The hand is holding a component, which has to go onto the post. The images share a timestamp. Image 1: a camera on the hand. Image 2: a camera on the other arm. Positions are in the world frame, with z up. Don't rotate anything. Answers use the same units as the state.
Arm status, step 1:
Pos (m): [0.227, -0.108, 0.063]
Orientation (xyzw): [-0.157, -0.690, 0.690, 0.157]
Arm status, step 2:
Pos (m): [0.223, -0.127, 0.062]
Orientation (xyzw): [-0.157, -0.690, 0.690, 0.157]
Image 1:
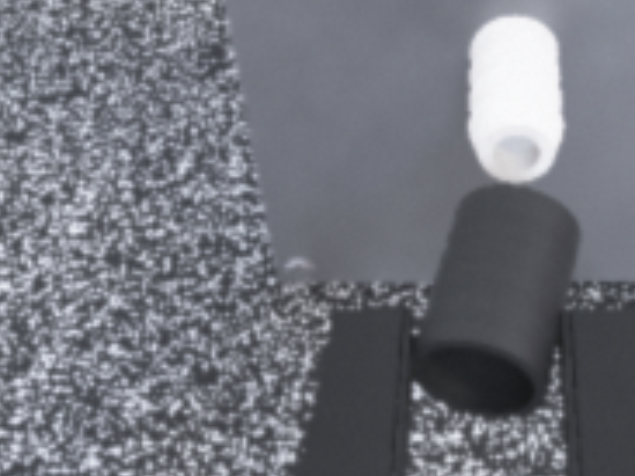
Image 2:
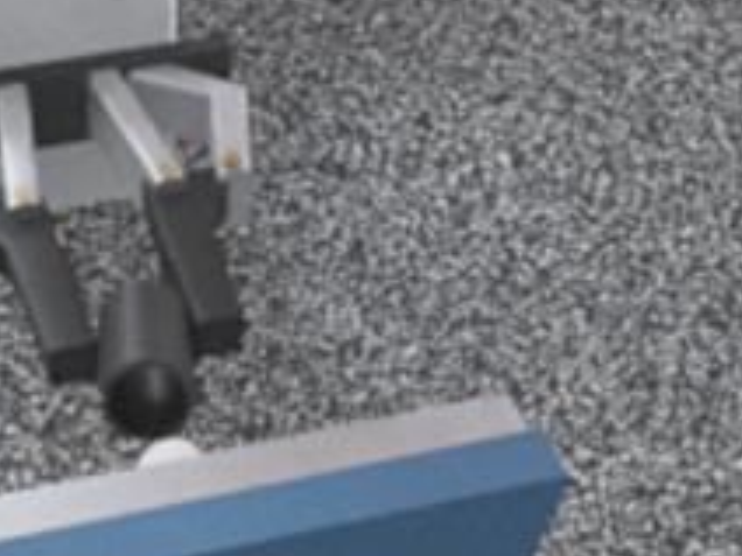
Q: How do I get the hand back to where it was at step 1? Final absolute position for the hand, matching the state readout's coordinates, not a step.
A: [0.227, -0.108, 0.063]
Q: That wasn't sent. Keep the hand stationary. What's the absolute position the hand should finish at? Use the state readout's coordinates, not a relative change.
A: [0.223, -0.127, 0.062]
